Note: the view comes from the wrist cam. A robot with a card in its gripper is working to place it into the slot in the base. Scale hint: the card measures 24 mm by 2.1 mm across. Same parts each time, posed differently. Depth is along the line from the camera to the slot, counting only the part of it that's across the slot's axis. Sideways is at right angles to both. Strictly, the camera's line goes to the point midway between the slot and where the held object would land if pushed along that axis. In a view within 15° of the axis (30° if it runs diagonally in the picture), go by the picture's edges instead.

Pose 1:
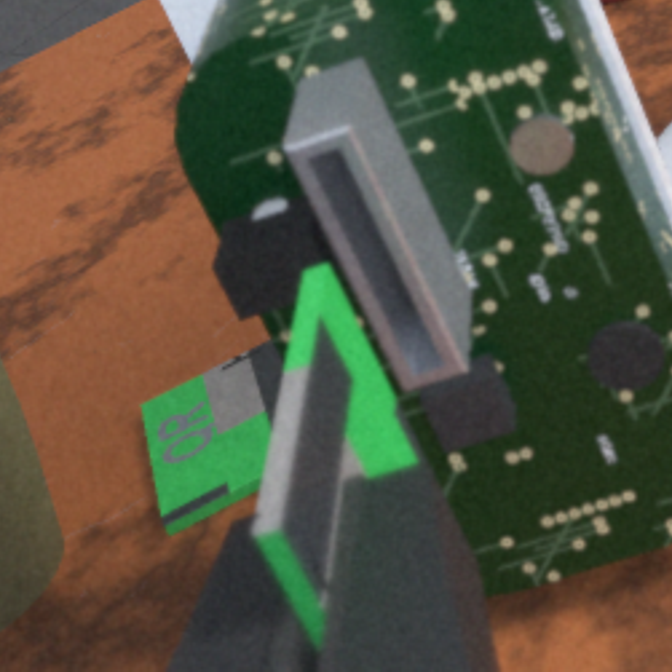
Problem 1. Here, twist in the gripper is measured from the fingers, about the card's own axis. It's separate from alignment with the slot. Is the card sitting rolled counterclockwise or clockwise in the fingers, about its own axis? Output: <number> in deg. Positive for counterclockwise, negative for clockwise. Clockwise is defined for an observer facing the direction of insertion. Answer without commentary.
0
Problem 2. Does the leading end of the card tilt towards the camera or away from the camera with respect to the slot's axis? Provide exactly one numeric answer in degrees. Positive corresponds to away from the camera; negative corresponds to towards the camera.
0
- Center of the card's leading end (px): (372, 378)
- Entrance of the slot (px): (377, 265)
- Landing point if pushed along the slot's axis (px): (385, 282)

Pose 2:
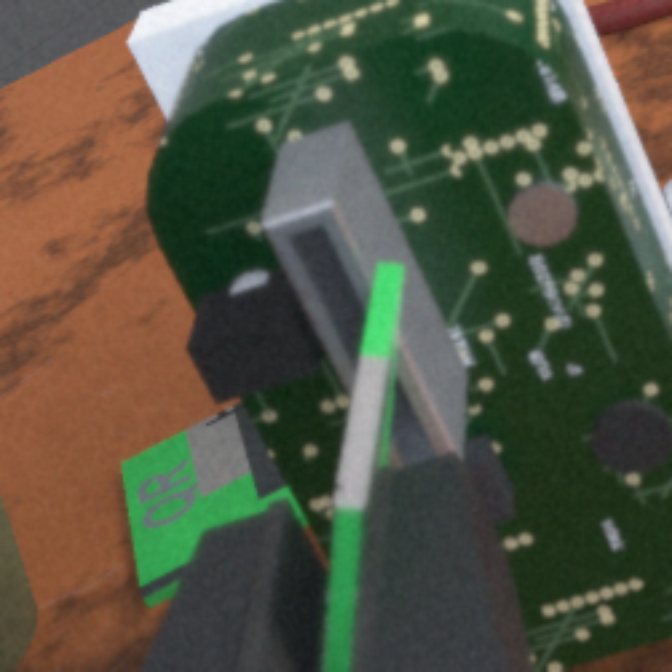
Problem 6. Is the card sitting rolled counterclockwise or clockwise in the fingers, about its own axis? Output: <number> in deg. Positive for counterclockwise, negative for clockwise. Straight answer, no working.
-26
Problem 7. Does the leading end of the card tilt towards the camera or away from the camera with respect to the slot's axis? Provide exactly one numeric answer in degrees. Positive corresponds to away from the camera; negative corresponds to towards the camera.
3
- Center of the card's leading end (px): (381, 386)
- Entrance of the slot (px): (364, 349)
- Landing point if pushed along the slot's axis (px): (382, 381)

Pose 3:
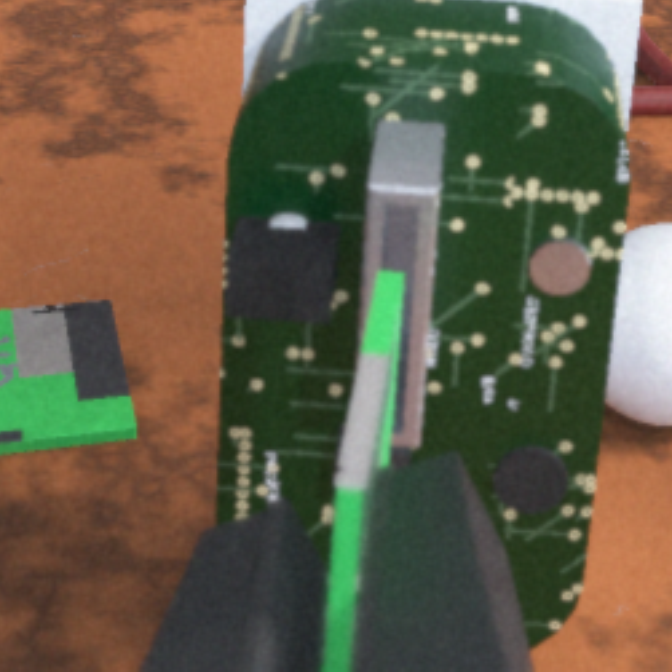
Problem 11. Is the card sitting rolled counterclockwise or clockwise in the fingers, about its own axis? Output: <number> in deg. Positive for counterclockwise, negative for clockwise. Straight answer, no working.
-26
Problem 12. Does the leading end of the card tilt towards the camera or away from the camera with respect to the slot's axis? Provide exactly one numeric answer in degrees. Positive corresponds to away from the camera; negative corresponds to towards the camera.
4
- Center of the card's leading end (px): (381, 399)
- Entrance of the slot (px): (394, 322)
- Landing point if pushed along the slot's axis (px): (394, 294)

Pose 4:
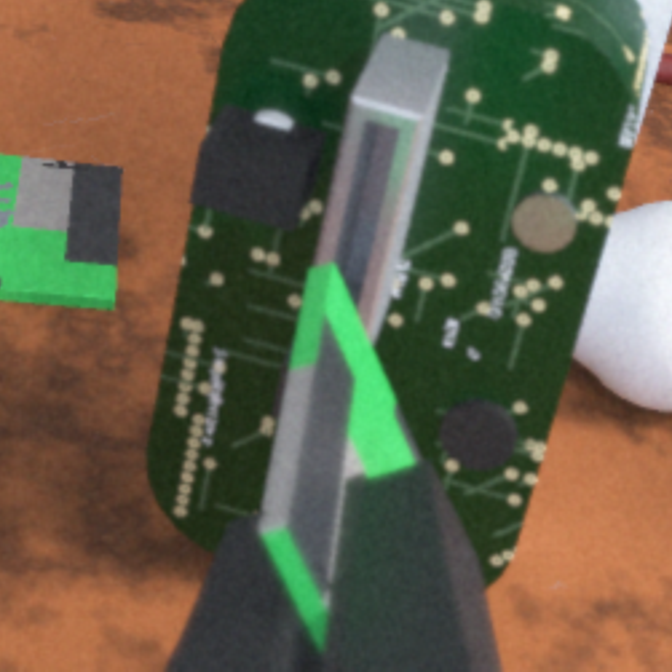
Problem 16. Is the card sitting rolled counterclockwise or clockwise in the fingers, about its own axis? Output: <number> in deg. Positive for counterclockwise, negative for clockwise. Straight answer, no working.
-2
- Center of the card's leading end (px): (373, 378)
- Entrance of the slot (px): (355, 243)
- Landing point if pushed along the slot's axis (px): (400, 303)
